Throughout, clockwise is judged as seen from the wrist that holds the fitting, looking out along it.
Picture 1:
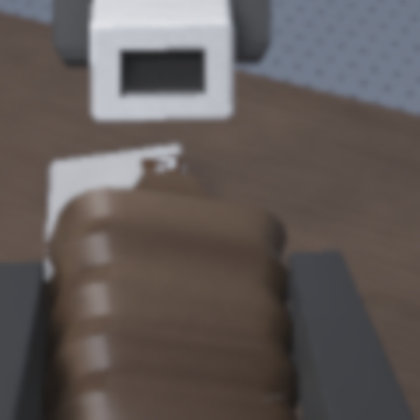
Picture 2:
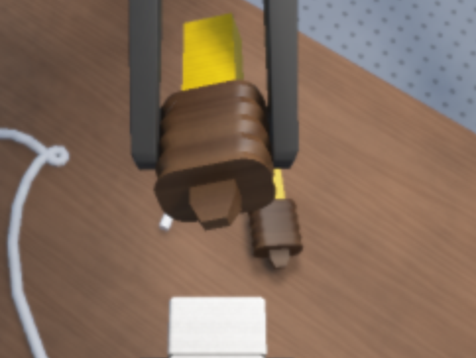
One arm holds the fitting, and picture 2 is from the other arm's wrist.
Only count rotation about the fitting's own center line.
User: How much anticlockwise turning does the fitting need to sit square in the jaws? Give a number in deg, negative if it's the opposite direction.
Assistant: 15
